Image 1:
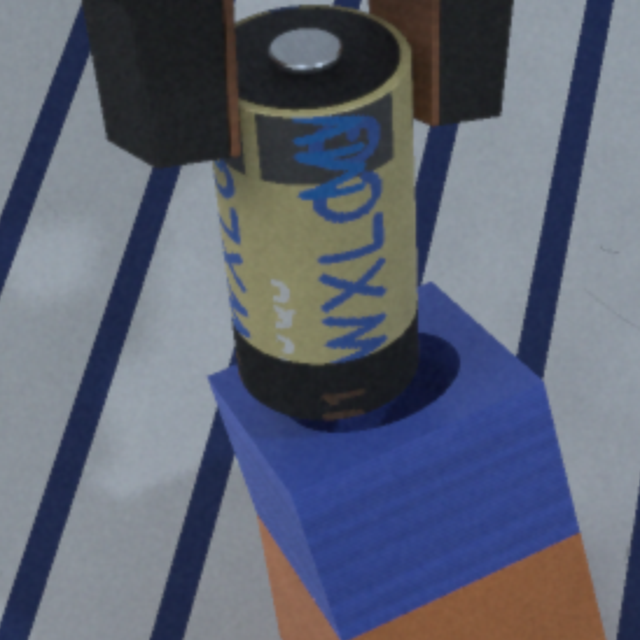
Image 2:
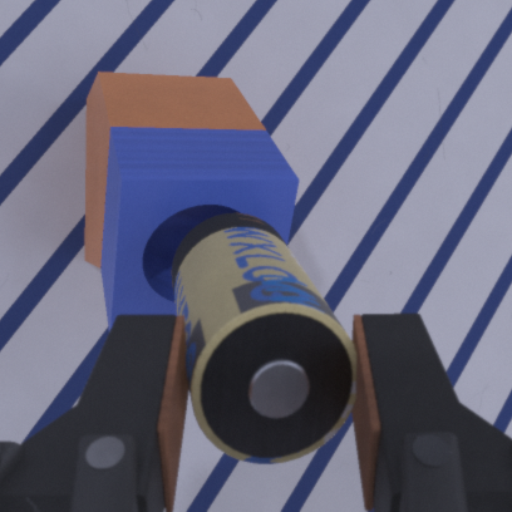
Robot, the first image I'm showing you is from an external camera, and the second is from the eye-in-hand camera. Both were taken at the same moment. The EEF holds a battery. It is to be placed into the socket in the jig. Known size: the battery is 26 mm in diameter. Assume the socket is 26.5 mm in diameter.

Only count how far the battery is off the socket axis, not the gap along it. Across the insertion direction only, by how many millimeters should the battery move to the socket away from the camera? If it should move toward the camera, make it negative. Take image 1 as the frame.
+1 mm

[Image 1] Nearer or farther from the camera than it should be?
nearer

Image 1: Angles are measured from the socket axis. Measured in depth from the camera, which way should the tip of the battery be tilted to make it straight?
Toward the camera

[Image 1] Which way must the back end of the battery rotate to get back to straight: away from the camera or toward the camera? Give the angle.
Away from the camera, 13°

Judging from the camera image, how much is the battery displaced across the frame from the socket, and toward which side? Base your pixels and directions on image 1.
5 mm toward the left

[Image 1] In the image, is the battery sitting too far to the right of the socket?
No

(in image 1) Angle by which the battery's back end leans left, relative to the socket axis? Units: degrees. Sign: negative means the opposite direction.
-10

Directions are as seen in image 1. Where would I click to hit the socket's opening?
x=371, y=380

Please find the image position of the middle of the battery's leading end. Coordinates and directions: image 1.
x=328, y=360

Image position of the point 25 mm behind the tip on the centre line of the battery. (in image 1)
x=317, y=219

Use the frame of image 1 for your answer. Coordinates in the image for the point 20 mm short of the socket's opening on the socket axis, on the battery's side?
x=335, y=261

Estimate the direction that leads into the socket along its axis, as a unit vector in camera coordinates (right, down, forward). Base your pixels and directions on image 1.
[0.24, 0.82, 0.52]

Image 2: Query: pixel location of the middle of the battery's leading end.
x=231, y=270

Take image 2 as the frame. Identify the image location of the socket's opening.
x=202, y=256

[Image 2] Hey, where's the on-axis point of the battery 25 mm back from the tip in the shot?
x=250, y=317

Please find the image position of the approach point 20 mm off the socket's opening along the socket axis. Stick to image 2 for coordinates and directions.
x=222, y=313

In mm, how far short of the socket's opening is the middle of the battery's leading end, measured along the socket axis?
6 mm

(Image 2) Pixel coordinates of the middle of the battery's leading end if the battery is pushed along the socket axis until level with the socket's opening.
x=225, y=254

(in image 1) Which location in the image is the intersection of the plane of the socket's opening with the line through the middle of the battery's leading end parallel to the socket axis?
x=339, y=394
